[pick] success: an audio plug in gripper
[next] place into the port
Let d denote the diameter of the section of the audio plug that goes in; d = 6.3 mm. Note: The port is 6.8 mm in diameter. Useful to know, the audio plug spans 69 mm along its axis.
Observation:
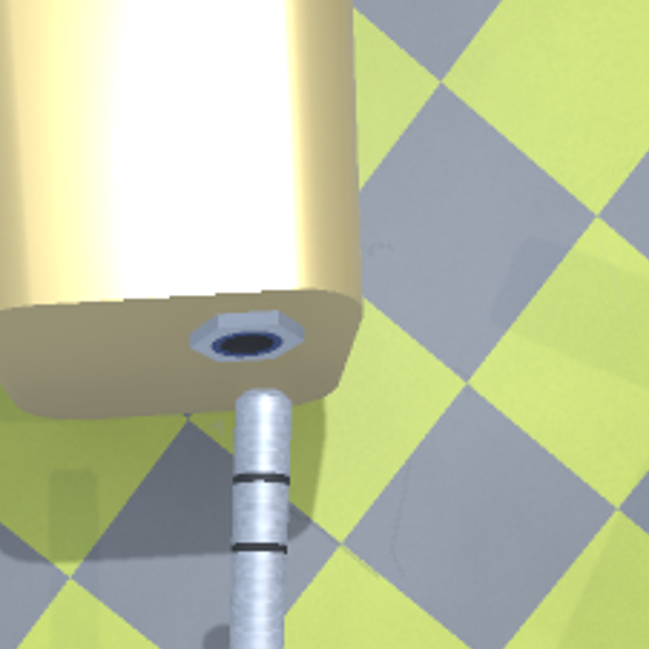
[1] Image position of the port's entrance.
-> (247, 344)

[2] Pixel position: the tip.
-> (263, 393)

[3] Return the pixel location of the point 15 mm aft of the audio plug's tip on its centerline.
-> (259, 531)

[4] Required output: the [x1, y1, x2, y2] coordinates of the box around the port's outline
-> [220, 334, 274, 353]

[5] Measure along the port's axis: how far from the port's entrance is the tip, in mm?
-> 9.6 mm

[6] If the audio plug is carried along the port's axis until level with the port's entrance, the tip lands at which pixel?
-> (259, 303)

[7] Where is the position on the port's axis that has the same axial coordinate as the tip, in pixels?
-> (251, 425)

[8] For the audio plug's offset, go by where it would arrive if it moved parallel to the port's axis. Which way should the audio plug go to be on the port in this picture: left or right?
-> left

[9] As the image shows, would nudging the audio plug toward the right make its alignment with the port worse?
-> Yes

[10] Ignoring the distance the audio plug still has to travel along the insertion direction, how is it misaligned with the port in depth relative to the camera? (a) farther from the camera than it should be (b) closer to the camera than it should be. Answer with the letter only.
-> b

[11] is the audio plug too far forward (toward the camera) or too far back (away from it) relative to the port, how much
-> too far forward, 13.0 mm

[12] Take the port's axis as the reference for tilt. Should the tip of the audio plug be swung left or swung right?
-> It should be swung left.
